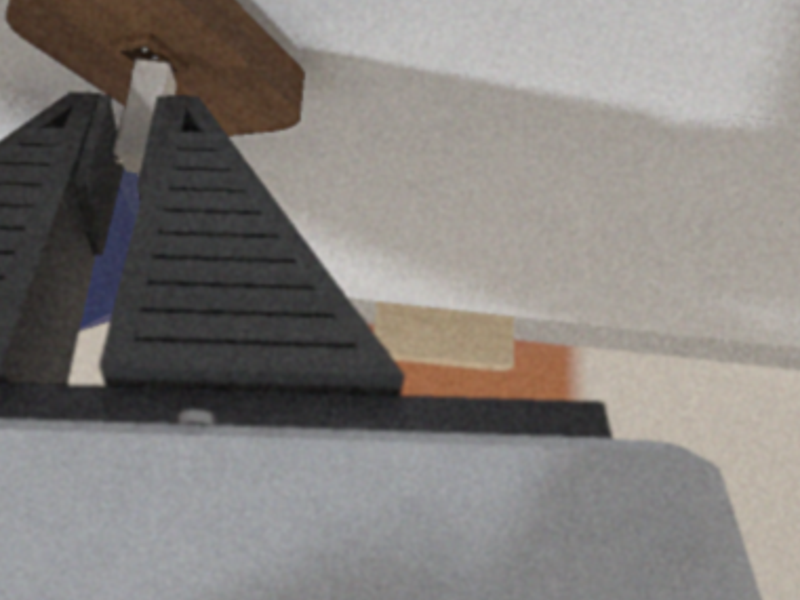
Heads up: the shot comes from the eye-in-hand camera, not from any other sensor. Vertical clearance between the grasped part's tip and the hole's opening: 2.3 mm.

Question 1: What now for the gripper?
Tilt the grasped part's tail end 3° toward the camera, pivoting on its tip. Twist it 26° counterclockwise, as seen from its tail end. Move the grasped part 1.7 mm left and 1.4 mm away from the camera. Then guide it straight in.

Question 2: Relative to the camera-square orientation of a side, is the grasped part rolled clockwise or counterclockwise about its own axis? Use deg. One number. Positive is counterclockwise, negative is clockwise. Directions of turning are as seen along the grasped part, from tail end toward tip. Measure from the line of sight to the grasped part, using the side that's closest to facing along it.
13

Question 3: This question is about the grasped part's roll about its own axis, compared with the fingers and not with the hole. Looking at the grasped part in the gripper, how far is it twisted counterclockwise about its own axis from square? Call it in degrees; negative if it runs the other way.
0

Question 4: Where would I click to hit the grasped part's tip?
(157, 71)

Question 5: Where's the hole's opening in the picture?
(148, 61)

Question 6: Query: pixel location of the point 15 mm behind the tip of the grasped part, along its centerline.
(140, 153)

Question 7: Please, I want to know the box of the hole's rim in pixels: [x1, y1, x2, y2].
[118, 46, 178, 75]

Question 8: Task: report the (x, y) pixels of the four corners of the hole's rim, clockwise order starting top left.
(118, 51), (146, 46), (178, 71), (150, 75)

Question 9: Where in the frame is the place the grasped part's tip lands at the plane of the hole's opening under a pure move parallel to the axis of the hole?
(159, 59)
